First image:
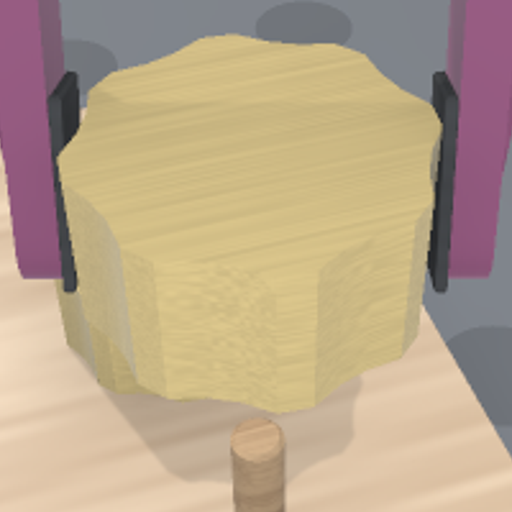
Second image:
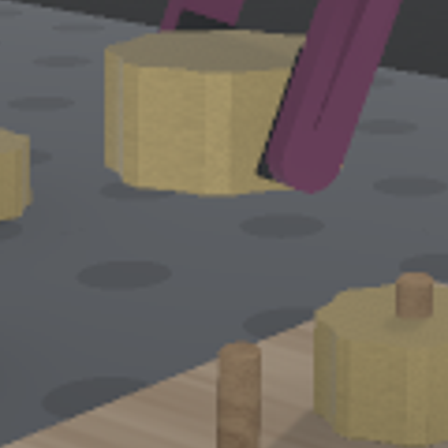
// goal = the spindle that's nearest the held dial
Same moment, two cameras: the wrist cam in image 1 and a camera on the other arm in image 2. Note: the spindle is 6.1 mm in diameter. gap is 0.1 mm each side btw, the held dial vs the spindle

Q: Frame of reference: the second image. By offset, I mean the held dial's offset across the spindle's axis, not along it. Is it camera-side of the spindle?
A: Yes.

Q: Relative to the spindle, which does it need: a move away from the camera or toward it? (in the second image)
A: away

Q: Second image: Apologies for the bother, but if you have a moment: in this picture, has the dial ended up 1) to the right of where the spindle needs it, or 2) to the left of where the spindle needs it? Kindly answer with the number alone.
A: 2

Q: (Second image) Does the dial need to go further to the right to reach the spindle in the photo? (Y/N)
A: Y
